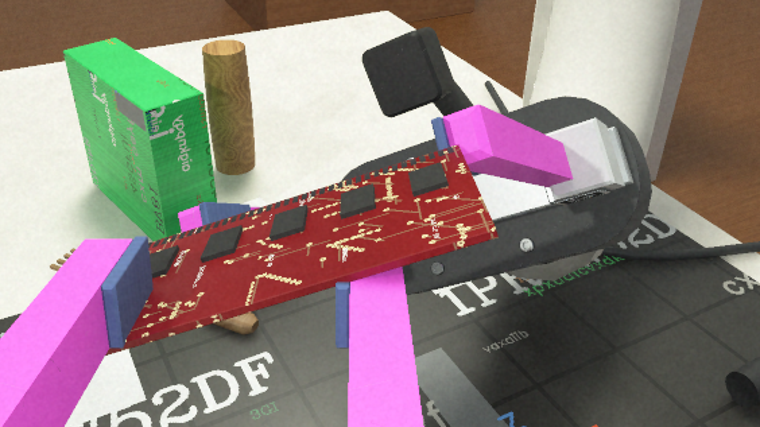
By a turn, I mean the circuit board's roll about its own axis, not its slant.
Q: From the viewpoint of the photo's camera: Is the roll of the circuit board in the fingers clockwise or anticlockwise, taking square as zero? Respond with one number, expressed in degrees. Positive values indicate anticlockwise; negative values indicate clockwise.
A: 19
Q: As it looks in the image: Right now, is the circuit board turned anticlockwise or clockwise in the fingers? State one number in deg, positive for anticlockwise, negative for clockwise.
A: 19
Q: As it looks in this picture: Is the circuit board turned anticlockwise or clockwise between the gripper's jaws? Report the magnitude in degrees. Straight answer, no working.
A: 19° anticlockwise
